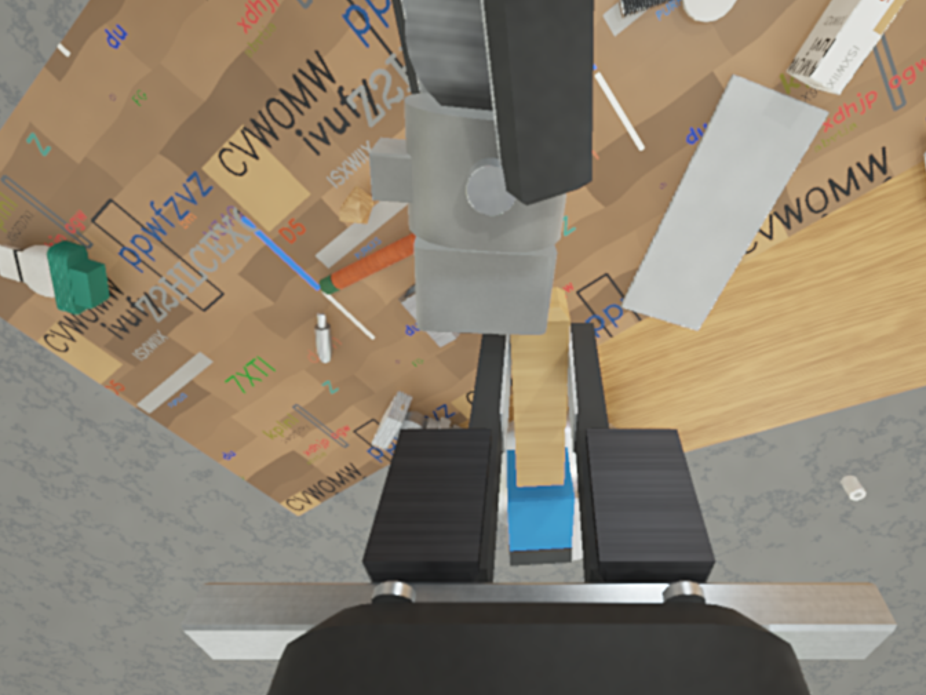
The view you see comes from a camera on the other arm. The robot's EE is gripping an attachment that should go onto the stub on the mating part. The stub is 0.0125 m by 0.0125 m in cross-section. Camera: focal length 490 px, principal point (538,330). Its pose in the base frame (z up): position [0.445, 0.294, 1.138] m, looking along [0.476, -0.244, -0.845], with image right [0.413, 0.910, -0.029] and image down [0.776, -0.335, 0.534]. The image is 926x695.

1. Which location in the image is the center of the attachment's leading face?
(482,301)
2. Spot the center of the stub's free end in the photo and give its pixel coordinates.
(538,297)
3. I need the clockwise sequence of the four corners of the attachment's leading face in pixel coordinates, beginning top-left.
(426,272), (534,277), (547,336), (415,332)
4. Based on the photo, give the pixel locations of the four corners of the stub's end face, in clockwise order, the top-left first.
(518,288), (556,287), (560,307), (519,308)
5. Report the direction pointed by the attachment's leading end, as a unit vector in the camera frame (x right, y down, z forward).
[-0.11, 0.84, 0.54]
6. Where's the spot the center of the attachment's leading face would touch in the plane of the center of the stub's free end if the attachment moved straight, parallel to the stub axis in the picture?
(483,319)
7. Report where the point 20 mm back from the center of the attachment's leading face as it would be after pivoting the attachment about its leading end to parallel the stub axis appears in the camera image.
(474,202)
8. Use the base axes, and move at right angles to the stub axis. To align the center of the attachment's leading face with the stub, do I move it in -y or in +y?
+y
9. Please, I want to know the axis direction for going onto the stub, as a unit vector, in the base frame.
[0.91, -0.41, -0.04]
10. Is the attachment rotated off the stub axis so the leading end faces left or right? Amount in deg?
7° left
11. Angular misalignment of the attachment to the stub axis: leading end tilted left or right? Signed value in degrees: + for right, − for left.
-7
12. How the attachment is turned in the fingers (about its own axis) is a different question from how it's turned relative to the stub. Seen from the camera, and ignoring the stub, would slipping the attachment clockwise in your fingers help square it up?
No
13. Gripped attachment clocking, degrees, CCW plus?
-25°
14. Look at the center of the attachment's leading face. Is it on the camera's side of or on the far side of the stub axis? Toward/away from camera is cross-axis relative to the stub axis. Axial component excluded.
Camera's side
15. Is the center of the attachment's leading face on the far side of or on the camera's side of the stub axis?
Camera's side
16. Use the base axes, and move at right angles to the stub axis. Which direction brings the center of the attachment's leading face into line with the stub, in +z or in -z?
-z
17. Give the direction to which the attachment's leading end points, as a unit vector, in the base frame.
[0.86, -0.51, 0.00]
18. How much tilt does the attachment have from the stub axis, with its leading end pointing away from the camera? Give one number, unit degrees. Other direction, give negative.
-2
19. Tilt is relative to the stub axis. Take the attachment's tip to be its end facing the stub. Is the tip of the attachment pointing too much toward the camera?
Yes
